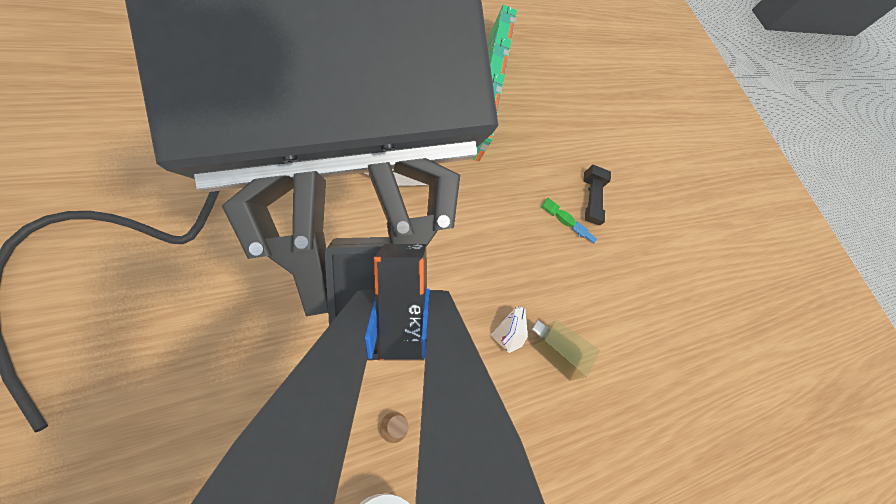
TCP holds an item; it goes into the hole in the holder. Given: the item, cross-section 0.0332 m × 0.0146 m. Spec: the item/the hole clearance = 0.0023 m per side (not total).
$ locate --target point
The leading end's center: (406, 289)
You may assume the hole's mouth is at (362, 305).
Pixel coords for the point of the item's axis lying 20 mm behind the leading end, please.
(400, 307)

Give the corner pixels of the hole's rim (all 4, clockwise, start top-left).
(331, 254), (387, 252), (390, 352), (337, 356)

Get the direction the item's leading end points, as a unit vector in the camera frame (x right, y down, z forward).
[0.00, -0.21, 0.98]

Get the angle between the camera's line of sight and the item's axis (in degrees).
18°

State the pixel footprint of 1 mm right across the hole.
2.9

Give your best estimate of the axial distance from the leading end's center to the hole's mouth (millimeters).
2 mm

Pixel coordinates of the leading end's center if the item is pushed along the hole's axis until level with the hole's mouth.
(406, 287)

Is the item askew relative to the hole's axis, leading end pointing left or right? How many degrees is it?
right, 10°

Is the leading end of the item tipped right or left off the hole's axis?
right

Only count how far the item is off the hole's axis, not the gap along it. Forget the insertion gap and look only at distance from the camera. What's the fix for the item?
Move it away from the camera.

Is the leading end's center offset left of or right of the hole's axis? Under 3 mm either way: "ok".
right

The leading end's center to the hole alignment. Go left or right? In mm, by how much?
left, 16 mm

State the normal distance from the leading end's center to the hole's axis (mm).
17 mm
